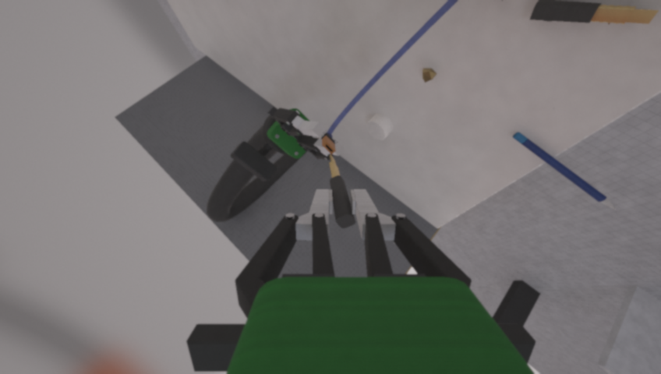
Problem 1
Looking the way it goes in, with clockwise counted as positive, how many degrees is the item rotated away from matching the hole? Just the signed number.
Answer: +14
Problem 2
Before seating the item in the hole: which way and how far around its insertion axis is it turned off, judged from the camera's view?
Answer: clockwise 14°
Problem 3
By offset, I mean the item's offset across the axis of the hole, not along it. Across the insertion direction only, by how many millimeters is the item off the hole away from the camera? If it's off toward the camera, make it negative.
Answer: +8.5 mm
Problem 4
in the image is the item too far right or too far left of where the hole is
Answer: too far right
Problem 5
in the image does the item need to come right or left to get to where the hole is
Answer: left
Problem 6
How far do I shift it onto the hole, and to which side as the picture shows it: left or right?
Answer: 1.6 mm to the left
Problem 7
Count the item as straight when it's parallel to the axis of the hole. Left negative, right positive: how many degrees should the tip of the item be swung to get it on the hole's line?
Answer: 4°
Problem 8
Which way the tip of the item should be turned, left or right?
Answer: It should be turned to the right.
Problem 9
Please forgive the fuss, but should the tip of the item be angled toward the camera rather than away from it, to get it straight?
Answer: No
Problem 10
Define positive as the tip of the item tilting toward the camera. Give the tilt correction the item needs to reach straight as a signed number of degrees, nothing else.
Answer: -9
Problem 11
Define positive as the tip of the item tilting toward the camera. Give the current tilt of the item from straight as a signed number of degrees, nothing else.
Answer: 9
